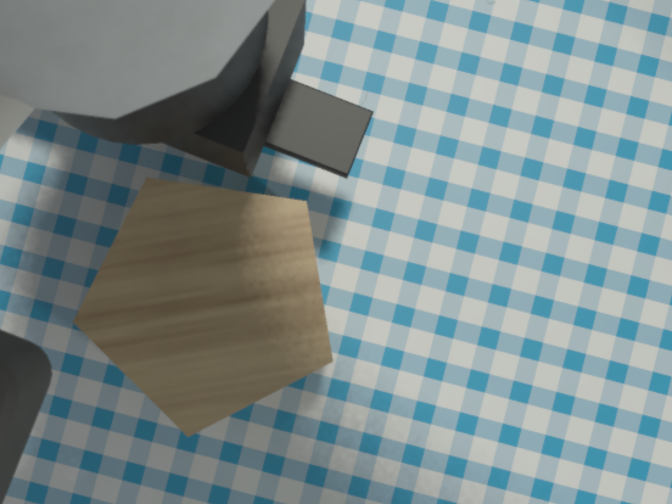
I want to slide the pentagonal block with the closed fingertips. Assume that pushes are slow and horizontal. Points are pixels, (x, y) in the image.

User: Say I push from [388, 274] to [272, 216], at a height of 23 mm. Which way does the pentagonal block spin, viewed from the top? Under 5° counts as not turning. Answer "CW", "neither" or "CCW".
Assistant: CCW
